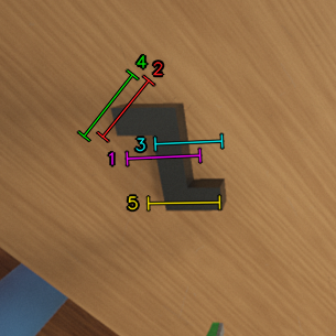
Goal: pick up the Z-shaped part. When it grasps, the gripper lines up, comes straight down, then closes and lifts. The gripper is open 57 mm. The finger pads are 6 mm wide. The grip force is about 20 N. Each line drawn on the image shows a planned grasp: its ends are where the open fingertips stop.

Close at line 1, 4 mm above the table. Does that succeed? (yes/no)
yes
